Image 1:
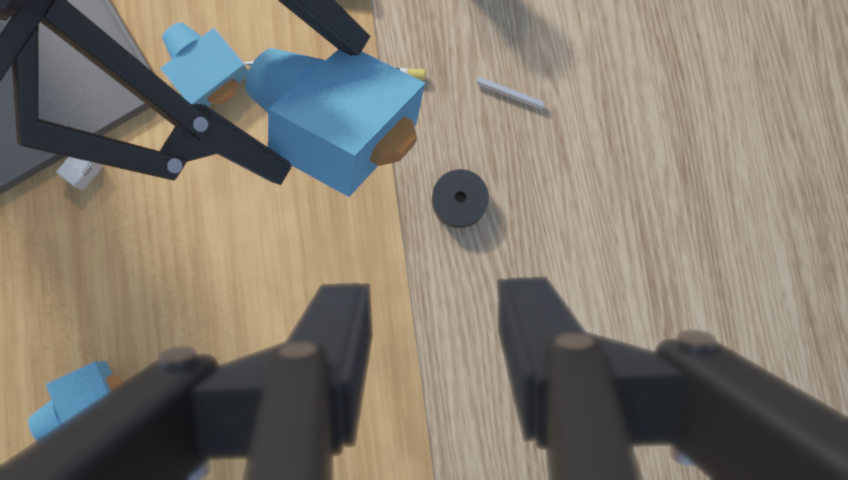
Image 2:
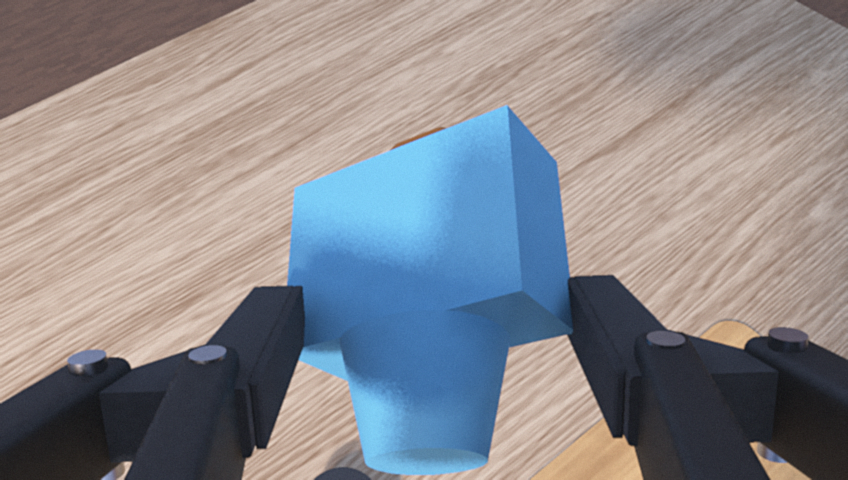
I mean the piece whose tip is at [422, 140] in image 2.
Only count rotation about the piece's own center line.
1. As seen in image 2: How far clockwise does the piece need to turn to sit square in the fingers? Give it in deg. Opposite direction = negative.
31

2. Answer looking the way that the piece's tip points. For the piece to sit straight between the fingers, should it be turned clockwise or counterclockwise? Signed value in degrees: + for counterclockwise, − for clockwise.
-31

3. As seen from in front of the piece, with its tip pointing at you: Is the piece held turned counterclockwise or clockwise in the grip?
clockwise

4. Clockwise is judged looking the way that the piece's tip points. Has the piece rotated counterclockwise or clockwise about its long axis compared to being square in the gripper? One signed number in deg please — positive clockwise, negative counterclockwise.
-31
